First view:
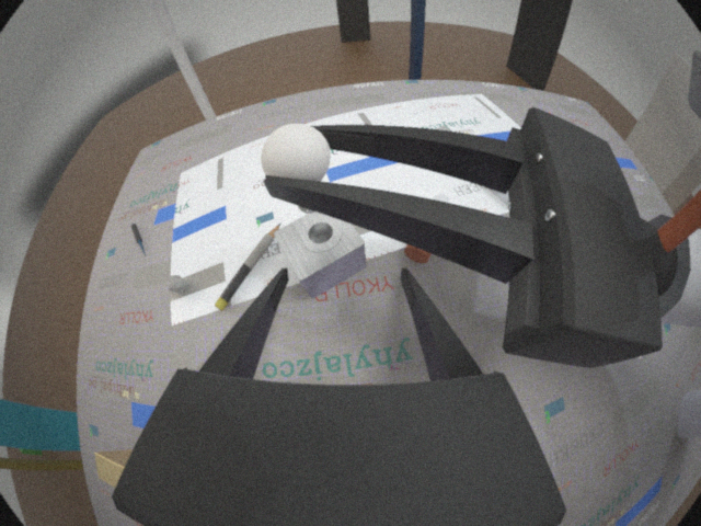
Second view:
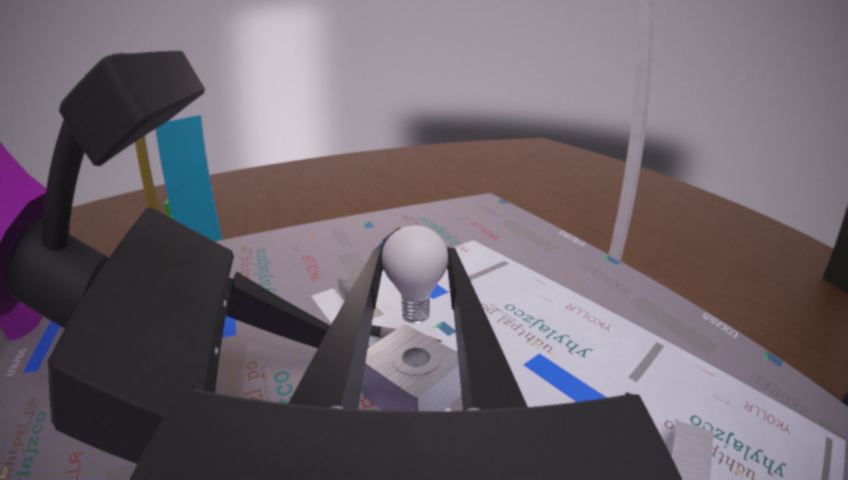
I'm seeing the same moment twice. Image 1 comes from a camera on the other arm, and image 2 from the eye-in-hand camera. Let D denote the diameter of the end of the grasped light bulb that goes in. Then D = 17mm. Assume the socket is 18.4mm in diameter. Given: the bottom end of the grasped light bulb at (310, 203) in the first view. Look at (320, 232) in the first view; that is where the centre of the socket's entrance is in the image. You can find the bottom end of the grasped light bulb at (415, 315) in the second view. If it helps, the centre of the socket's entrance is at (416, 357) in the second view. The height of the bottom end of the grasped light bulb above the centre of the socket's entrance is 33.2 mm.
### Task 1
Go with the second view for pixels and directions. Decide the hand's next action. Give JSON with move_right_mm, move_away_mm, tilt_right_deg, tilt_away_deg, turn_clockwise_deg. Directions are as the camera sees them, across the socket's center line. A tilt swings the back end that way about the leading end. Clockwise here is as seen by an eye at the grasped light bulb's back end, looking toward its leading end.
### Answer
{"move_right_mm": -0.3, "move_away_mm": -0.1, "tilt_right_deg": 0, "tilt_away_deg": 0, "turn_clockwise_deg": 0}
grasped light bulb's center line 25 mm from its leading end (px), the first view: (301, 175)
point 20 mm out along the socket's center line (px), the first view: (314, 216)
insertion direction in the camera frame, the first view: [0.08, 0.43, 0.90]
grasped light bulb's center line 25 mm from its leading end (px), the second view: (415, 279)
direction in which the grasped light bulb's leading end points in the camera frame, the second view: [0.00, 0.90, 0.43]
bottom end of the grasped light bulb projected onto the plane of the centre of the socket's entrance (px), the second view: (416, 356)
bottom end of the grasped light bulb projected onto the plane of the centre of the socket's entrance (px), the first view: (320, 232)
